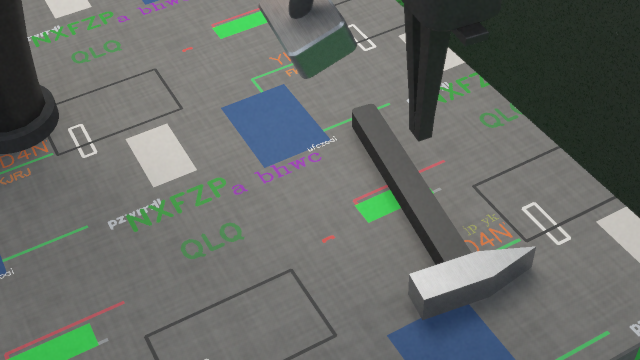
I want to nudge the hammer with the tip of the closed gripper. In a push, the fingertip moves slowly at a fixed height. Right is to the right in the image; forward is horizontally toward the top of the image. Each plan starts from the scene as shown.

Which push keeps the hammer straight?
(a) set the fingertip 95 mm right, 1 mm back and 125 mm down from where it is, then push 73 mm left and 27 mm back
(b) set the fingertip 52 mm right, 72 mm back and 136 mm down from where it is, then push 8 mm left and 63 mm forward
(a)

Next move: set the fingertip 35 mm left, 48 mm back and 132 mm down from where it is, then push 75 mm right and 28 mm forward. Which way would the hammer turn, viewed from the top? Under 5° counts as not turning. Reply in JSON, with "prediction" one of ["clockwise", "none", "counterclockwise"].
{"prediction": "none"}

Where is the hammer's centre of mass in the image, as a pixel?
[456, 268]

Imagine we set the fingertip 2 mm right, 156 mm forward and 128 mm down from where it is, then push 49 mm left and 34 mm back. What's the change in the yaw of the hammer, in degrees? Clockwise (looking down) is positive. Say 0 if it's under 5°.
-15

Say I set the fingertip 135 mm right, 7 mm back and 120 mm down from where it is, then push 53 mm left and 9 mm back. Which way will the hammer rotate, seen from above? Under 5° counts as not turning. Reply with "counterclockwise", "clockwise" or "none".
none

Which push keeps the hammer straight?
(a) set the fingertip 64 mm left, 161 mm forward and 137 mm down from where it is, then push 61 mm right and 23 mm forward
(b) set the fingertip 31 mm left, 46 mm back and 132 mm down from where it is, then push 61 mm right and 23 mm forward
(b)

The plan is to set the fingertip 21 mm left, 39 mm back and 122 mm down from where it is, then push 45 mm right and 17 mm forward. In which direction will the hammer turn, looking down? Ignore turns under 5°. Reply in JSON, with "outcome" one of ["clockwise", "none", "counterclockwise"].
{"outcome": "none"}

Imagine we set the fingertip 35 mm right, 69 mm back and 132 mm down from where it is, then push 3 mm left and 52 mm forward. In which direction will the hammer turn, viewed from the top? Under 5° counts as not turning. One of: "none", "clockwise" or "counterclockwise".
none

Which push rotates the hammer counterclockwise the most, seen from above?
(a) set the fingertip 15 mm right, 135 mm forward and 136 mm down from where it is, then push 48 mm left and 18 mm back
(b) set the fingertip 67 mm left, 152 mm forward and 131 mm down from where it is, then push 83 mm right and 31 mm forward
(a)

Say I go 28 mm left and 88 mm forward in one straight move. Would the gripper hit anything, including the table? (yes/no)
no
